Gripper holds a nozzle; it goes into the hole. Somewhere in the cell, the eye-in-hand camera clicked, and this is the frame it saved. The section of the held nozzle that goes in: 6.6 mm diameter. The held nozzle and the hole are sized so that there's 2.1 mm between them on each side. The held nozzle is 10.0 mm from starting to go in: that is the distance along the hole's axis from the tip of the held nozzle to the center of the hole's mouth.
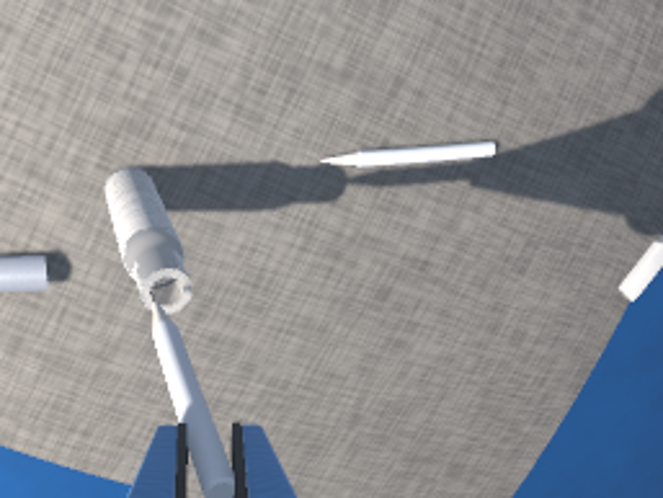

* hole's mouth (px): (166, 291)
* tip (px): (156, 303)
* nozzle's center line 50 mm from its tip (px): (184, 387)
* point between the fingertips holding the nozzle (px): (209, 439)
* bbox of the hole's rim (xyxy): [150, 277, 183, 305]
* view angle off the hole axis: 28°
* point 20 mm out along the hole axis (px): (177, 319)
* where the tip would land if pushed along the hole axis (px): (151, 290)
